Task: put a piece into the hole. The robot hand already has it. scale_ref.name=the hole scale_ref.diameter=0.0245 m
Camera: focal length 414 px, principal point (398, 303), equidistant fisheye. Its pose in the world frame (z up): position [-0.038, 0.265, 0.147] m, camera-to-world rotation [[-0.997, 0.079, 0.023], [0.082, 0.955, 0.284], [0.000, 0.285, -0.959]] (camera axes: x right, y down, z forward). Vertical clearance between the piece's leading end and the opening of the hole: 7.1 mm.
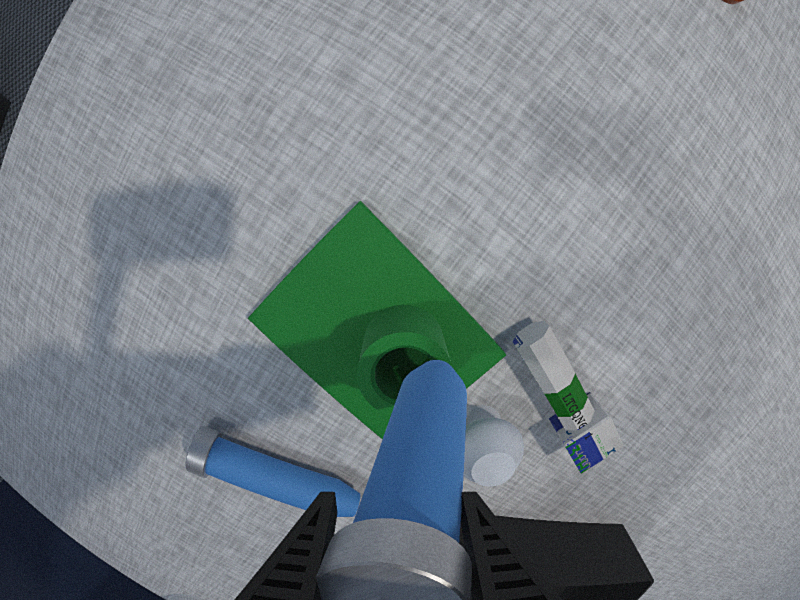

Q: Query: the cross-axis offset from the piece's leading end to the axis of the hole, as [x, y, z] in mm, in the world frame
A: [12.3, 2.3, 0.0]
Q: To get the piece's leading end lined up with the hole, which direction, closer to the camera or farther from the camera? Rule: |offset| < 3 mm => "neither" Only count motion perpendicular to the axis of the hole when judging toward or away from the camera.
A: neither
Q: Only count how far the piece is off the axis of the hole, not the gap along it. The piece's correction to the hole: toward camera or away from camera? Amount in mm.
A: Away from camera, 1.9 mm.
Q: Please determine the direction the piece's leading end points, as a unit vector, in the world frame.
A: [-0.16, 0.01, -0.99]
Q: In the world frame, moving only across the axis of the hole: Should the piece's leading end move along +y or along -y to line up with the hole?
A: +y
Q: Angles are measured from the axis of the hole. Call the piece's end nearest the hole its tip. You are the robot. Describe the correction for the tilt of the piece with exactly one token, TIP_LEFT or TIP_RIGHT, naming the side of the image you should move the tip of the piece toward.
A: TIP_LEFT
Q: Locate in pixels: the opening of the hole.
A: (404, 377)
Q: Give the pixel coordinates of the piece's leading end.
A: (436, 377)
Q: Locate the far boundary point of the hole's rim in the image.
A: (408, 403)
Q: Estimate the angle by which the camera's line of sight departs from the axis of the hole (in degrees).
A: 26.8°
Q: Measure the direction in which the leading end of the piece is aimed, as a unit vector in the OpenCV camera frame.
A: [0.16, -0.28, 0.95]
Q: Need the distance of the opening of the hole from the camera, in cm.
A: 16.7 cm
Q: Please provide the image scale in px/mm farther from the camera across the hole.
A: 2.2
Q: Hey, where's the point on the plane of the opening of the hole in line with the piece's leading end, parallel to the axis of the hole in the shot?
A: (435, 369)
